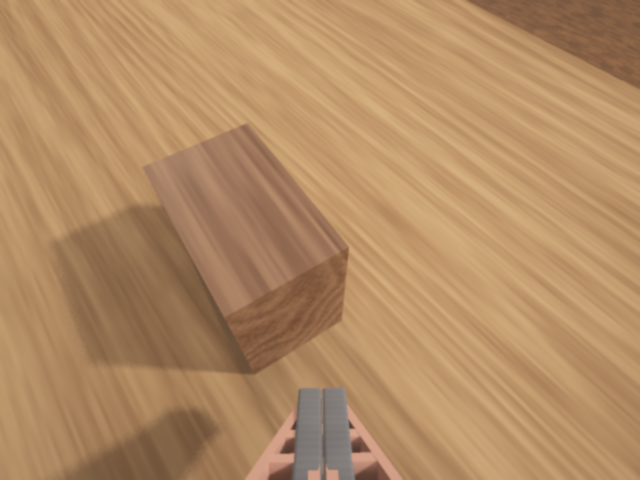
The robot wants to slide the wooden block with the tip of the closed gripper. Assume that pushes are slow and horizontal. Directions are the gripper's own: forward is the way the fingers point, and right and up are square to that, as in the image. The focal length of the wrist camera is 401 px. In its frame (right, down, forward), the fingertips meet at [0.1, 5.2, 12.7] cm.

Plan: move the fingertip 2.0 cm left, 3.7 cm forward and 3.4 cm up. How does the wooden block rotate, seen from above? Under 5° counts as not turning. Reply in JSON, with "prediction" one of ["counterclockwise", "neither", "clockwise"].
{"prediction": "neither"}

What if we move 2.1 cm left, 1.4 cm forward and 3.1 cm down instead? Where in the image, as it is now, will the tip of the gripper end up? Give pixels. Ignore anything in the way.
[265, 452]
